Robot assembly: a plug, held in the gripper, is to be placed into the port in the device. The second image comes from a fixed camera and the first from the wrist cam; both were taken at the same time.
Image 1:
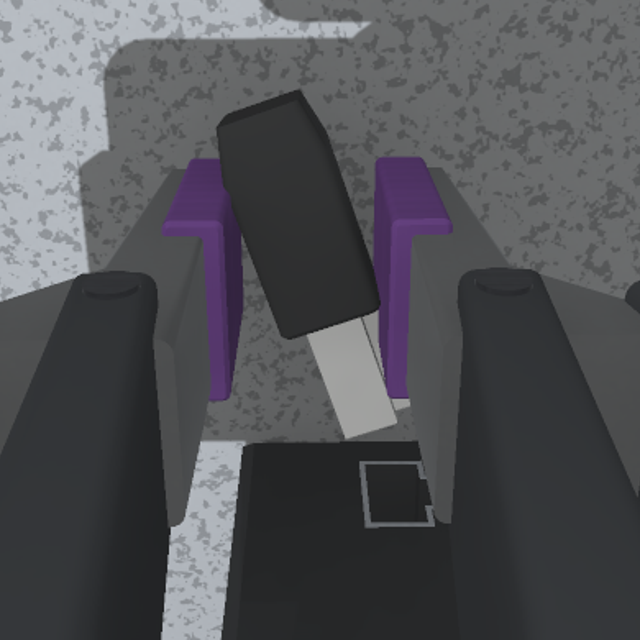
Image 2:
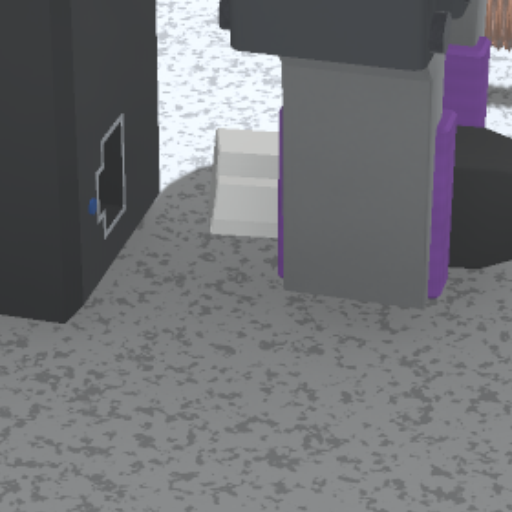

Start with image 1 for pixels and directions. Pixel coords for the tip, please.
(369, 410)
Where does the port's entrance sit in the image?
(395, 492)
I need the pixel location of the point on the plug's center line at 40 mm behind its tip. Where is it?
(261, 112)
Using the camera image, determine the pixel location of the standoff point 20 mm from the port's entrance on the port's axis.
(399, 358)
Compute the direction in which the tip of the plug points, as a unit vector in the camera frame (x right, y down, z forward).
[0.33, 0.91, 0.26]
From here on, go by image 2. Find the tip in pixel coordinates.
(213, 180)
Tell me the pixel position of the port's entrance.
(113, 176)
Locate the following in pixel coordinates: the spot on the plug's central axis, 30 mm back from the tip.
(446, 195)
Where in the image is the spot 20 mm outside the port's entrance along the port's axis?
(266, 195)
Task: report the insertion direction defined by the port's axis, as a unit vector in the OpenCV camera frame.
[-0.97, -0.15, 0.21]
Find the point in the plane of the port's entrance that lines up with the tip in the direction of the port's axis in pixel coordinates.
(122, 169)
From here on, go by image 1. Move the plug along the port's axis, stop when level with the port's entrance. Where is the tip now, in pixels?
(368, 489)
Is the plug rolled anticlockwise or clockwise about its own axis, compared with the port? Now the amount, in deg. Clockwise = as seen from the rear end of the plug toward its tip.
0°
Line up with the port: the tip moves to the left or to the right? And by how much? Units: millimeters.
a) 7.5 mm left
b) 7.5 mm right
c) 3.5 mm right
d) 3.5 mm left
c
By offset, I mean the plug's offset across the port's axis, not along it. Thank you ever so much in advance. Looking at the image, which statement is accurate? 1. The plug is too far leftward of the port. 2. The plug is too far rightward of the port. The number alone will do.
1
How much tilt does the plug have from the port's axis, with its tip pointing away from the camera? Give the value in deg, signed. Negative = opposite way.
-4
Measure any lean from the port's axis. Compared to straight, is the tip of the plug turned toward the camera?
Yes
